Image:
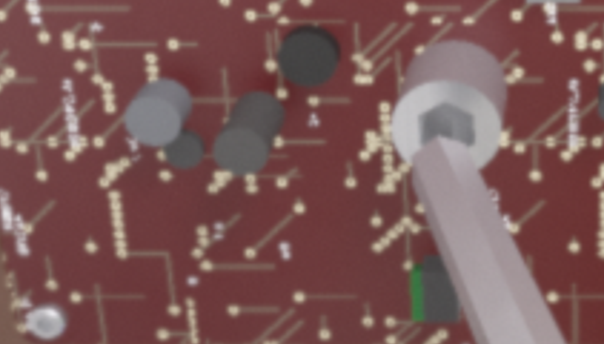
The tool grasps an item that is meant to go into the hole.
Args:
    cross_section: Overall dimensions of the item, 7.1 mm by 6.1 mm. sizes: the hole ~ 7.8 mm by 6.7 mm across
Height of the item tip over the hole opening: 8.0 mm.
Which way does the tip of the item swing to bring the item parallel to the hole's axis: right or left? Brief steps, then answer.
Tip at (437, 161)
20 mm back along its center line: (488, 274)
If it were straight, that would be at (410, 286)
The difference has a component of 74.0 px right
At about 10.34 px/mm, that's 74.0 / 10.34 = 7.2 mm
Its back end leans asin(7.2 / 20) = 21° that way, so its tip points left
Answer: Right
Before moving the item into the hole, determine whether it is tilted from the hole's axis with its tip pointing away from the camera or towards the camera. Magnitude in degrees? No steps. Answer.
5° away
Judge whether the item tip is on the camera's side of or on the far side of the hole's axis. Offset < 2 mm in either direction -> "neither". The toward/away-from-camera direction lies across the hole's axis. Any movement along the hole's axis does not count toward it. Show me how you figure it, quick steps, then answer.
Tip at (437, 161), hole at (446, 129)
Gap along the axis ≈ 8.0 mm
Pushed straight in, it lands at (446, 121)
Its miss has a component of 8.3 px towards the camera
Scale that way ≈ 7.3 px/mm
Offset = 8.3 / 7.3 = 1.1 mm
Answer: neither
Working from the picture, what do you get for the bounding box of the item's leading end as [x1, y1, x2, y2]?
[414, 138, 460, 184]
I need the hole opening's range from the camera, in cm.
14.5 cm
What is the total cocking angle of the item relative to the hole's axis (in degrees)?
22
